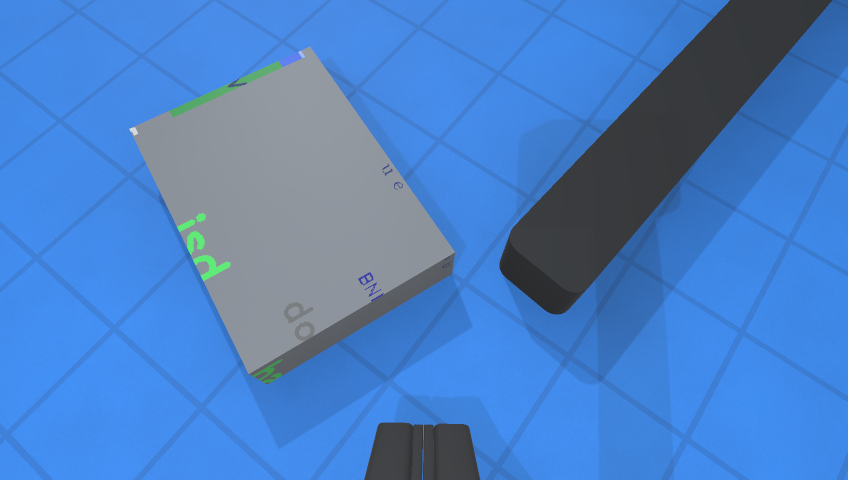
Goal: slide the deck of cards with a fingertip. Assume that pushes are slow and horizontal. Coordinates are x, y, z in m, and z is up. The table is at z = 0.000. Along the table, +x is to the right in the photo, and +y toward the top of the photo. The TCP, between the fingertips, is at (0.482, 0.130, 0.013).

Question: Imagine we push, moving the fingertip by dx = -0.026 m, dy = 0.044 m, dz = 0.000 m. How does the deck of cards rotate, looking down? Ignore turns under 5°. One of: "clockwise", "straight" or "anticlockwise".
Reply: straight

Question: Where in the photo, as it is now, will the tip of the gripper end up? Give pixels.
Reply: (335, 286)

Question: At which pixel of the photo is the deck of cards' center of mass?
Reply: (290, 201)

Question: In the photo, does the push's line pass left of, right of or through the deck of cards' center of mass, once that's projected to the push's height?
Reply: Through it

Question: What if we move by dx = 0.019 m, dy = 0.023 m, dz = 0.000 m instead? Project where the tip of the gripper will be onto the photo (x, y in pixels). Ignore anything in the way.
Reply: (492, 360)

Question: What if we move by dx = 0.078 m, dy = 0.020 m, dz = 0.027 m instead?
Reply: (763, 350)
